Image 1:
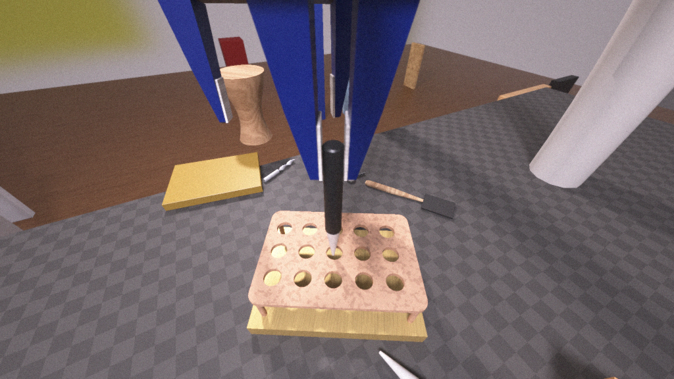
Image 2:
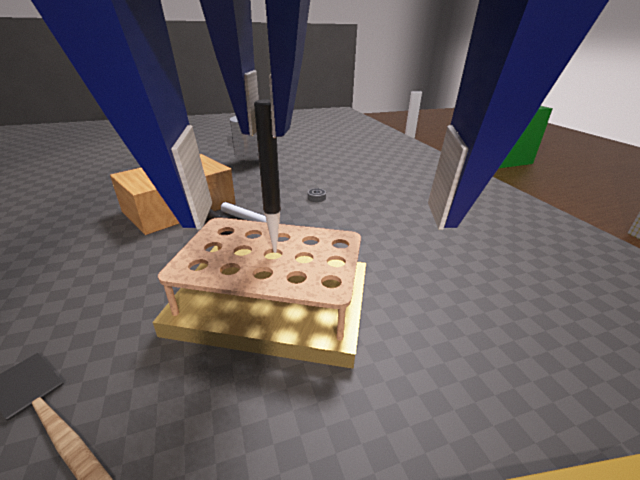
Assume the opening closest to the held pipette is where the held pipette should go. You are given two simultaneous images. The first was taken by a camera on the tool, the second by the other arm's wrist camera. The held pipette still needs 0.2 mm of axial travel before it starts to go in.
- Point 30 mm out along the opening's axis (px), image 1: [334, 231]
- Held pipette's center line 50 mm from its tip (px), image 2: [270, 192]
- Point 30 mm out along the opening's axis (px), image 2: [270, 219]
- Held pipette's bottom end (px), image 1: [333, 254]
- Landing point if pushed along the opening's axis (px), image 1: [333, 254]
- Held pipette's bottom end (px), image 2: [275, 252]
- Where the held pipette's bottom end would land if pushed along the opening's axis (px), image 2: [275, 252]
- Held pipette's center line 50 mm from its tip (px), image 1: [333, 216]
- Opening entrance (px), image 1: [334, 252]
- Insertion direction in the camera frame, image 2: [-0.01, 0.85, 0.53]

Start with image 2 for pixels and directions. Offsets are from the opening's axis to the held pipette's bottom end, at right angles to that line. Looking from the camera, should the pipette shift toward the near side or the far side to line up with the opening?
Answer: Near side
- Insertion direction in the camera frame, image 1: [0.00, 0.74, 0.68]
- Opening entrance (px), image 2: [273, 253]

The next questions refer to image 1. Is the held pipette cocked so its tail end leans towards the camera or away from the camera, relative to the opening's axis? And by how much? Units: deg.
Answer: Away, 1°
